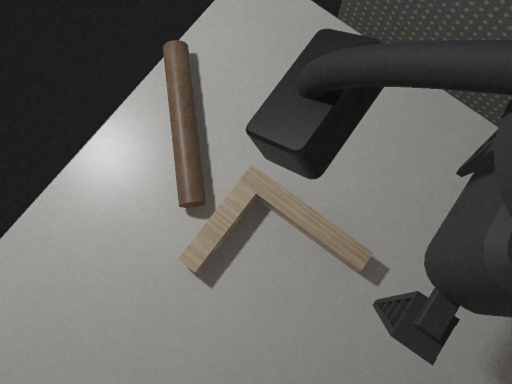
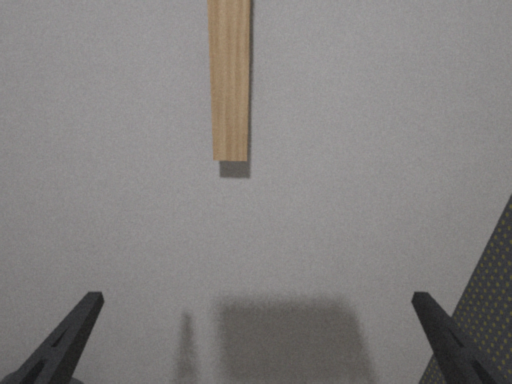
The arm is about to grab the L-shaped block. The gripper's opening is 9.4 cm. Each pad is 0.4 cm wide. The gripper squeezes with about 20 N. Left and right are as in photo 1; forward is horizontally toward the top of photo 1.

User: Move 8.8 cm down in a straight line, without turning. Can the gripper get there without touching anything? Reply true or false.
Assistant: true
